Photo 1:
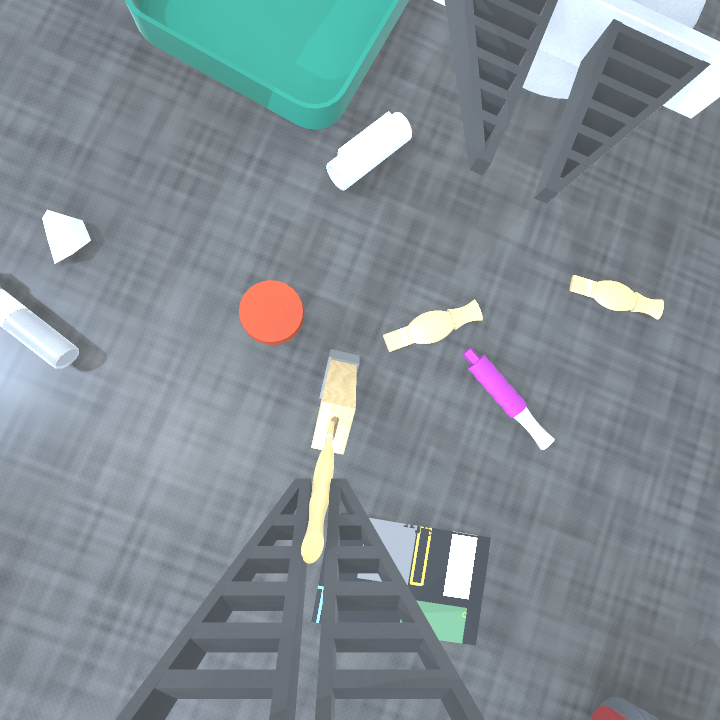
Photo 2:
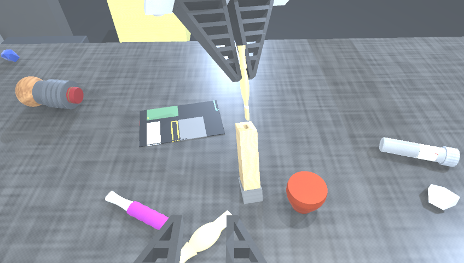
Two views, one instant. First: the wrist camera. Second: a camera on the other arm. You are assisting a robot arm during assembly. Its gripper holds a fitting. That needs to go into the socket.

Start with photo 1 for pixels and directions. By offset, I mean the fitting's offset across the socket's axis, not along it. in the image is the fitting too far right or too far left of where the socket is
too far left
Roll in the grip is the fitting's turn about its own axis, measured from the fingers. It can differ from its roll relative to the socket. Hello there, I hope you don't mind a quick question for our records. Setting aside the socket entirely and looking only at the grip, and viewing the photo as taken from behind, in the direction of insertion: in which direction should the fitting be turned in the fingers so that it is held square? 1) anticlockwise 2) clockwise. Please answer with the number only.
1
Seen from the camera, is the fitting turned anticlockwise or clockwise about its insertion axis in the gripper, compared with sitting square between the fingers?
Clockwise
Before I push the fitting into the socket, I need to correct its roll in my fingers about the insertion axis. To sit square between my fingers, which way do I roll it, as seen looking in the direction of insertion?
Counterclockwise
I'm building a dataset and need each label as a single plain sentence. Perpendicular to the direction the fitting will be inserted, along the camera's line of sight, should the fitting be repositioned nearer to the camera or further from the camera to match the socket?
It should be repositioned further from the camera.
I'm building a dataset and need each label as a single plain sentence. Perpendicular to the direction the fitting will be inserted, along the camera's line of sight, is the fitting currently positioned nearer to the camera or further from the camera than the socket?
It is positioned nearer to the camera.
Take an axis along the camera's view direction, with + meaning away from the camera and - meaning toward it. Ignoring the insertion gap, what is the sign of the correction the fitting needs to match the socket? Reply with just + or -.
+
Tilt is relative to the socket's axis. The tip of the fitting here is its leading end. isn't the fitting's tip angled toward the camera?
yes
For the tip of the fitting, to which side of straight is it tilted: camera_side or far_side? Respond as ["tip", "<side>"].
["tip", "camera_side"]
